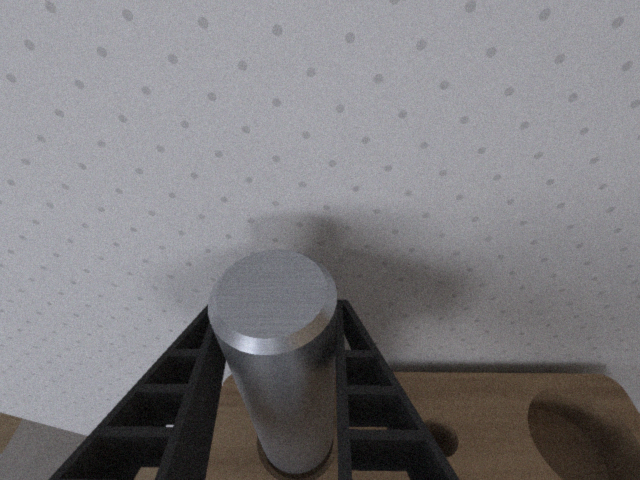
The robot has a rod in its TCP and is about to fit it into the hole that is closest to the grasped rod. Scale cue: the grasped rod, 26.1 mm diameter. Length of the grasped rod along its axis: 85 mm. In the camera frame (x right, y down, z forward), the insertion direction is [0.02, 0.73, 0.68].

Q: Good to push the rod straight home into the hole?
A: Yes. It's lined up and straight, so push it straight in.
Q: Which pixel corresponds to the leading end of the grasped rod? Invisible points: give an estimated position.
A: (297, 433)
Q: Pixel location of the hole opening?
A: (298, 435)
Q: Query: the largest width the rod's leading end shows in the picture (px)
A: 66
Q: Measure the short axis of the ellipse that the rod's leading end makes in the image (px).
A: 59
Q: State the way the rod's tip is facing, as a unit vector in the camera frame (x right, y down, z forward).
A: [0.03, 0.73, 0.68]
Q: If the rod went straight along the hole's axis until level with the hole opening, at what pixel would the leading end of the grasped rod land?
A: (298, 435)
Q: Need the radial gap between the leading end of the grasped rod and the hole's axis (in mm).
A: 0.0
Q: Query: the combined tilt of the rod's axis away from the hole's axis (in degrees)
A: 0.1
